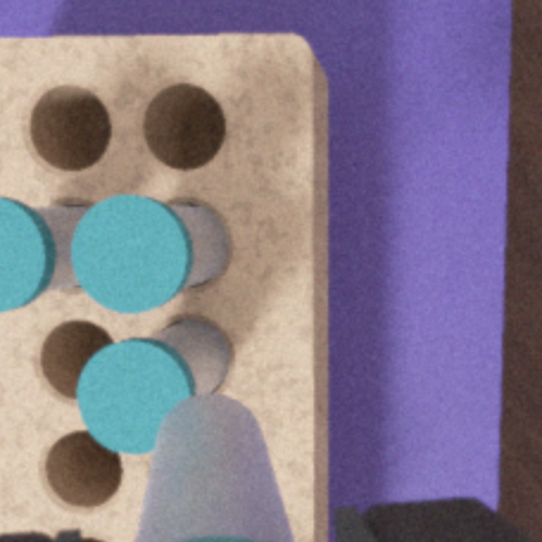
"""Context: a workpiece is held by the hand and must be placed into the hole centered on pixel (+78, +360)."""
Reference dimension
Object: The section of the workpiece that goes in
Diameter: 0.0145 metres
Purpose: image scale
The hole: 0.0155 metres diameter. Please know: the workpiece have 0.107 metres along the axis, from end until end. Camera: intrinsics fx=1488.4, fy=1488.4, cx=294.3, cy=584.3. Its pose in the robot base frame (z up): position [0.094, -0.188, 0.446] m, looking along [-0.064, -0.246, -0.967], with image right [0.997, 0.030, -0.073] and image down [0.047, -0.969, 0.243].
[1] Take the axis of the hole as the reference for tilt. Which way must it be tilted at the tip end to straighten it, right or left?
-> right
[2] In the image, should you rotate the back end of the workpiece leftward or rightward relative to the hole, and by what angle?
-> Leftward, 7.7°
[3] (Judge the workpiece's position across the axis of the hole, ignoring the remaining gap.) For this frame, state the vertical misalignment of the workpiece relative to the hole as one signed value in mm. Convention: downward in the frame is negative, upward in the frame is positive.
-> -2.5 mm
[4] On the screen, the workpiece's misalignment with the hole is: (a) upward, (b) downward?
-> (b) downward
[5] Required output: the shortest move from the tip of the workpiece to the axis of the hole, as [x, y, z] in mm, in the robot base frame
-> [-37.1, 1.4, 0.0]
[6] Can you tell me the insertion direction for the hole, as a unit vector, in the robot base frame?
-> [0.00, 0.00, -1.00]
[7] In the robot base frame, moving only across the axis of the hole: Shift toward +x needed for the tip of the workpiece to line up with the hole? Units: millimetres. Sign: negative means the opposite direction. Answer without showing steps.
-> -37.1
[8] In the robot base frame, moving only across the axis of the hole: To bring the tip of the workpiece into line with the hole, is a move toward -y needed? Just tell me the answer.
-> No
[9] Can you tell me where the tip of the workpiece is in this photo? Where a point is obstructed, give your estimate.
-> (210, 446)
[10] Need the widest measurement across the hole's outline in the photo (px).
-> 82 px
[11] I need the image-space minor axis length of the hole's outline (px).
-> 78 px
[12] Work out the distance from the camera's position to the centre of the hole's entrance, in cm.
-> 29.3 cm
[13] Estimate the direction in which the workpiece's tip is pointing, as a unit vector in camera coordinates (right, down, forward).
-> [-0.06, -0.24, 0.97]
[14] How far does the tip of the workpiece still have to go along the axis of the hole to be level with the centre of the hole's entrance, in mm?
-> Hard to tell from nearly end-on: roughly 69 to 99 mm. A look from the side would help.
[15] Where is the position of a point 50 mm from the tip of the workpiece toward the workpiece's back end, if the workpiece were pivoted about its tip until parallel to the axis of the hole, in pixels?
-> (146, 522)
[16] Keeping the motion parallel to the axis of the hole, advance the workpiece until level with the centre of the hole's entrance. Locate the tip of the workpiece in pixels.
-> (270, 374)
